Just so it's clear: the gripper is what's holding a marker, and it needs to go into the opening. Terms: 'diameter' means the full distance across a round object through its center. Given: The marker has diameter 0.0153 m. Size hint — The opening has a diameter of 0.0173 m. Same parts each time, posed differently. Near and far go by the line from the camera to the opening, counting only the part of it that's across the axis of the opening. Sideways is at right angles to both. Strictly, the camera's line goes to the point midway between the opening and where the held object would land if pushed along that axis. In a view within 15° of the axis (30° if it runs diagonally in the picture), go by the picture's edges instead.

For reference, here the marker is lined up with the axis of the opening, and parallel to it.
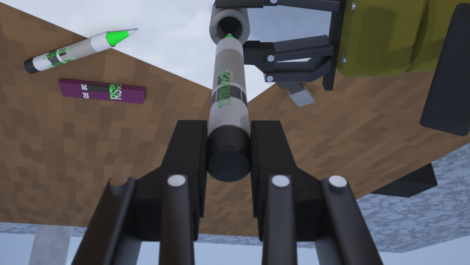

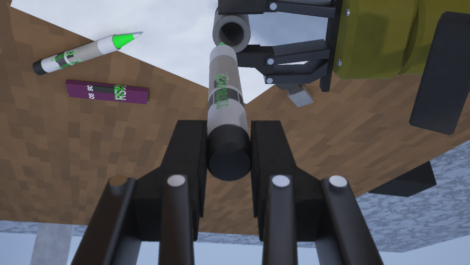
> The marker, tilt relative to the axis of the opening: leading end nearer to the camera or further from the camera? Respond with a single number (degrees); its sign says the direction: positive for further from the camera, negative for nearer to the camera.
3
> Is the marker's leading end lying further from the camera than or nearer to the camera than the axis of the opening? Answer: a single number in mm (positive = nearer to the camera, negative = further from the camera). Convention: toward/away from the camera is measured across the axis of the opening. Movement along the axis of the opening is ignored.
1.4
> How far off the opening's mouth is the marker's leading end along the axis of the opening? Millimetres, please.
21.5 mm

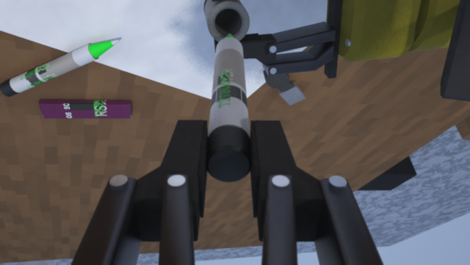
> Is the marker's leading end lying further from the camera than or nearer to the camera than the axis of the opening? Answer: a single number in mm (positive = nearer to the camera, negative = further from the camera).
-6.6
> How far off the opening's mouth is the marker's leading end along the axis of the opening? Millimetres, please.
0.2 mm

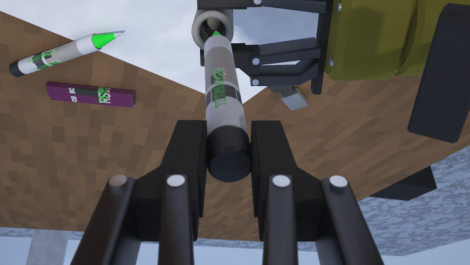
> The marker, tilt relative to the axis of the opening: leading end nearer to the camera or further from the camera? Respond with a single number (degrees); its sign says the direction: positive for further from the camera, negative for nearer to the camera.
-1
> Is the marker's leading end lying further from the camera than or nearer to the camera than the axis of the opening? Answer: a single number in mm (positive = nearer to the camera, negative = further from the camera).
0.8
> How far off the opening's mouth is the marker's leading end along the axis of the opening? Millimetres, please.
0.2 mm
